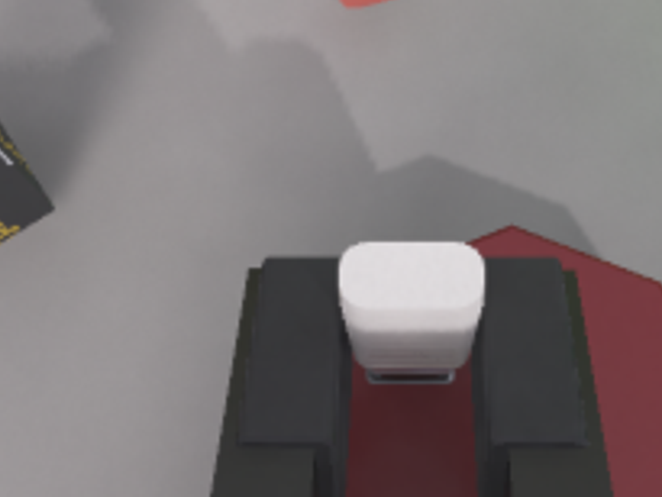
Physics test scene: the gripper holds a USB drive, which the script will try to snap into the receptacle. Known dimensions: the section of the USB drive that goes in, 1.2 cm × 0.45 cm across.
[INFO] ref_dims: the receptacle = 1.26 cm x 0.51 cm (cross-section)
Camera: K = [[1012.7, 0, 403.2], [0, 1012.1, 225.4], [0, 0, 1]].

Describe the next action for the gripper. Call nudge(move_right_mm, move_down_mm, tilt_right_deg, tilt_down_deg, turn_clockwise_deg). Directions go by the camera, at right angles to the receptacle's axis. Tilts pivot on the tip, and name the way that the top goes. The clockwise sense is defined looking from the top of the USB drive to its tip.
nudge(-0.3, 0.0, 0, 0, 0)

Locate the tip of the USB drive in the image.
(411, 360)

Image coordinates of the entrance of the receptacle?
(409, 364)

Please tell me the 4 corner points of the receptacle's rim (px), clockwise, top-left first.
(370, 348), (449, 348), (449, 380), (370, 380)

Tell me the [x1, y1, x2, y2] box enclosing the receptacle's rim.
[370, 348, 449, 380]

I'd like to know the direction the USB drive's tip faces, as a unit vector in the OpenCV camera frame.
[0.01, 0.33, 0.94]

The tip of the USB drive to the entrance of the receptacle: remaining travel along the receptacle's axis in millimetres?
Can't tell exactly from nearly end-on: probably 0 to 7 mm. A side view would settle it.

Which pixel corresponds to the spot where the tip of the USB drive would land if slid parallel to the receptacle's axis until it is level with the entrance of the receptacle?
(411, 364)

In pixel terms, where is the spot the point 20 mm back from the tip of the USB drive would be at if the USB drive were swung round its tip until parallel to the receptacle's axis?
(411, 330)
